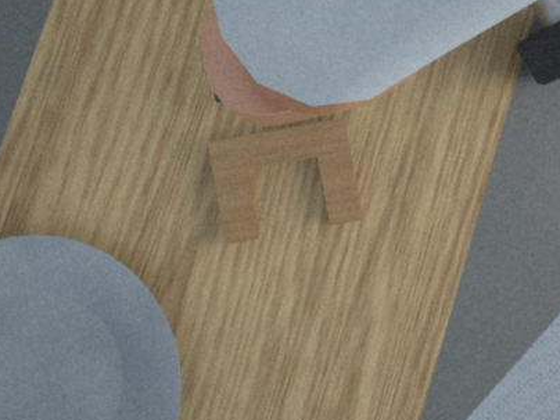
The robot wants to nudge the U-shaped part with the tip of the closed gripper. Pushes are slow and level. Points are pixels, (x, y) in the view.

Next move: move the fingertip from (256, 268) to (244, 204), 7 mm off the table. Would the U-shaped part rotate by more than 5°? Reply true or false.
true
